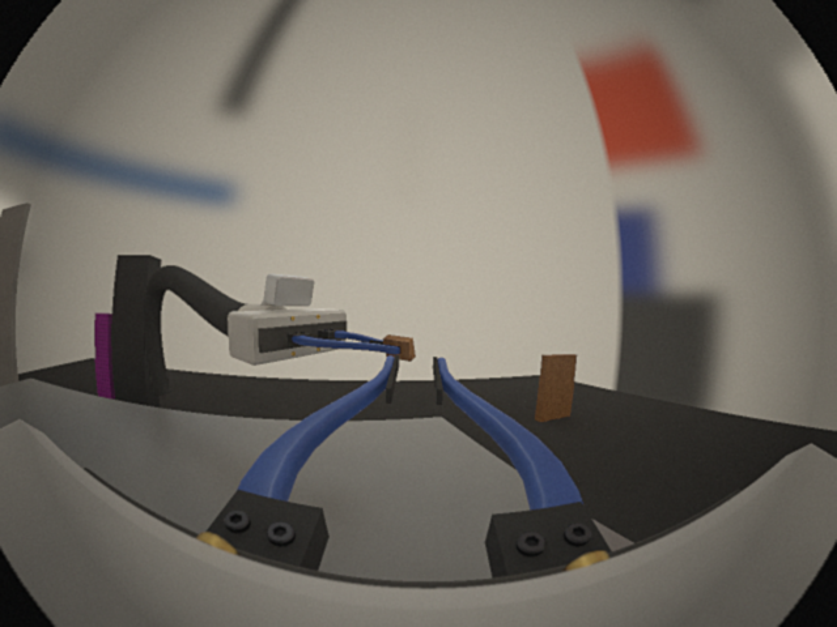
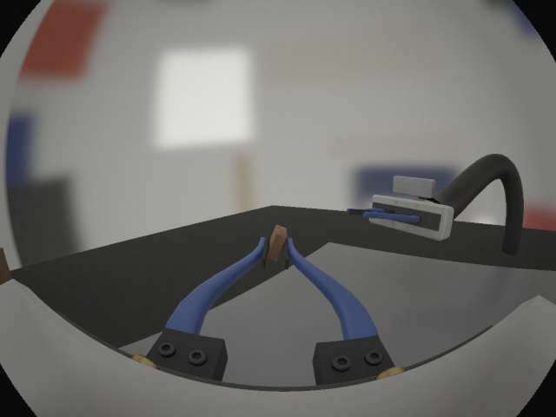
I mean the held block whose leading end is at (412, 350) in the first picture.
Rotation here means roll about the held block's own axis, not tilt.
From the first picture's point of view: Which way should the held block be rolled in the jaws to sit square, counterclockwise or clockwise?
clockwise
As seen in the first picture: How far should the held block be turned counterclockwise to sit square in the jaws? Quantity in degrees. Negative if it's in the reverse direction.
-20
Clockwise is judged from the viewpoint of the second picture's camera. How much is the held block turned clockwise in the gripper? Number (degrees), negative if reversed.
20
